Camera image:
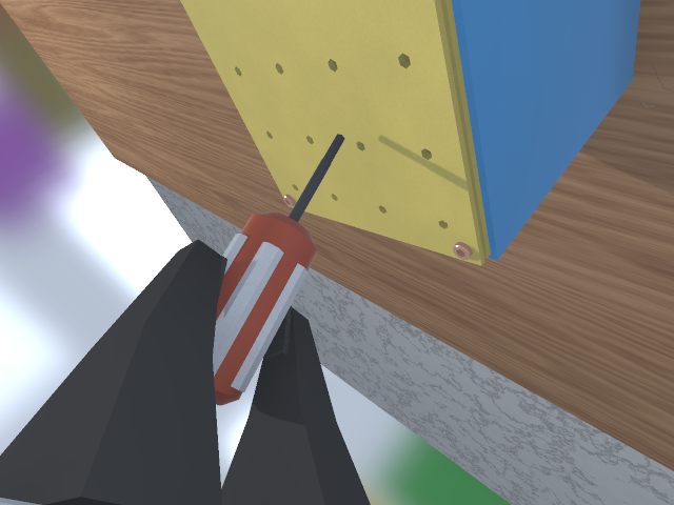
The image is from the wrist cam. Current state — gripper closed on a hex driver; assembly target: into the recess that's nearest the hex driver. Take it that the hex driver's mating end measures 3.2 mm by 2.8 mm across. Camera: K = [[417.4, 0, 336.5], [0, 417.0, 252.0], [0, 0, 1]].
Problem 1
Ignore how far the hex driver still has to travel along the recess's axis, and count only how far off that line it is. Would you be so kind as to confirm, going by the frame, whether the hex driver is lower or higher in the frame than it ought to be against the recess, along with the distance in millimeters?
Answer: Higher, 6.2 mm
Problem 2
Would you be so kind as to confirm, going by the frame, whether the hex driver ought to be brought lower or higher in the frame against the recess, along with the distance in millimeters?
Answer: Lower, 6.2 mm
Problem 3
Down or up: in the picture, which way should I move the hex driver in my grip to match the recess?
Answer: down
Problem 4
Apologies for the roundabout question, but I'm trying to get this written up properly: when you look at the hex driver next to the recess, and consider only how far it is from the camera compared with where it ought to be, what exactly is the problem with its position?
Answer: It's too close to the camera
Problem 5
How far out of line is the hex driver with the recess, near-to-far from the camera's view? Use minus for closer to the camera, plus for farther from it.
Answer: -3.8 mm
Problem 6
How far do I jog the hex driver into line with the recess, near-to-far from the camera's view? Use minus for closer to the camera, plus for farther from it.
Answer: +3.8 mm
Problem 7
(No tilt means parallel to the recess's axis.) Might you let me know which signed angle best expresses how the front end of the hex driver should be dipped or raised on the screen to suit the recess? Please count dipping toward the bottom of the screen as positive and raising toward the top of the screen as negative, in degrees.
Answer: +17°
